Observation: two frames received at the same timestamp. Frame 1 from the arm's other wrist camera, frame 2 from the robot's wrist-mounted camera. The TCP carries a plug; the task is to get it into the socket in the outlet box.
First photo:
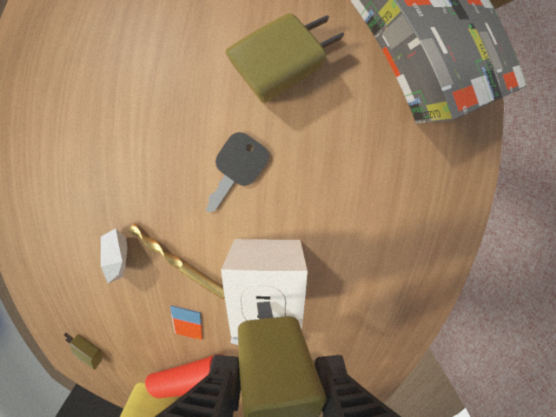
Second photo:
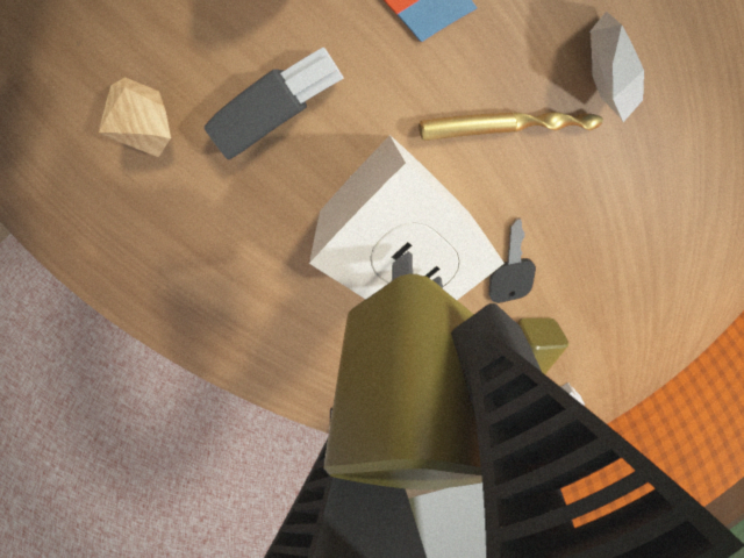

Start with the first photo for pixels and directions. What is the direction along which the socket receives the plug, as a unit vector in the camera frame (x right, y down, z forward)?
[0.00, -0.27, 0.96]
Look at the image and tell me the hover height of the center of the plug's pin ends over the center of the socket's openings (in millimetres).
3
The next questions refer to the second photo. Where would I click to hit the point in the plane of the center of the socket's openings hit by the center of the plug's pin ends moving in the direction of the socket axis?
(415, 263)
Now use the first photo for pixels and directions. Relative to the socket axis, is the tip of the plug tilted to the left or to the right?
Left
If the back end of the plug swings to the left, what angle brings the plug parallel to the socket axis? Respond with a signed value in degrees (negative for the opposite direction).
9.7
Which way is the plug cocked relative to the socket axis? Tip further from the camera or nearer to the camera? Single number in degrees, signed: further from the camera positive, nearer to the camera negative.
-0.7
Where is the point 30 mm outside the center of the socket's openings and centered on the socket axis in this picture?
(259, 354)
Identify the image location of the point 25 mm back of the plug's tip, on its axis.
(271, 352)
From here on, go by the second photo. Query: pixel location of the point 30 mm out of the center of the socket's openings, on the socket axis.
(439, 342)
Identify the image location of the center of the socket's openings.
(416, 263)
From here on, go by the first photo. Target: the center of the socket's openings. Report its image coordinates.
(263, 307)
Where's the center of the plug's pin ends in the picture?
(263, 311)
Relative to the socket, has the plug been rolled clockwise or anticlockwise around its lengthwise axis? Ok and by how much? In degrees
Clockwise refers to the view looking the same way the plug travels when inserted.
0.4° anticlockwise
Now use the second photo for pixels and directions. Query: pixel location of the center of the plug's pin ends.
(417, 269)
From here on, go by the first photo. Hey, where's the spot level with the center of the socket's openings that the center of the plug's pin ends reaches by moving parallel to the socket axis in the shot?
(263, 307)
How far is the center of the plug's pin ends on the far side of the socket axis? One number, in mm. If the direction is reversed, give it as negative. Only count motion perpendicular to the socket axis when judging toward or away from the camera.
0
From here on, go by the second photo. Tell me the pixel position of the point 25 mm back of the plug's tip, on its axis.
(420, 344)
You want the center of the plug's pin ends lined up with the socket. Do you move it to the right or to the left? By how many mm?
0 mm
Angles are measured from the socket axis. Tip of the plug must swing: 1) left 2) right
1
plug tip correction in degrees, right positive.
-9.1
